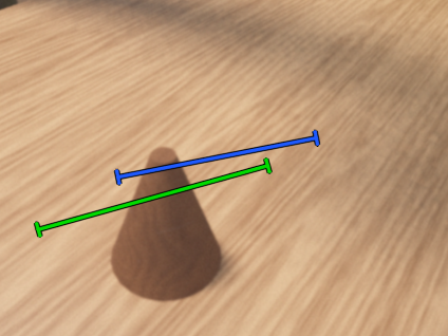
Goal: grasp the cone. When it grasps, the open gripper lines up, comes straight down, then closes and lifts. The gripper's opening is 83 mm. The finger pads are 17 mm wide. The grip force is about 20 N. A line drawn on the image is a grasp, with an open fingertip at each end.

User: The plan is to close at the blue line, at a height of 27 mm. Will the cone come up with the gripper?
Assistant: No.
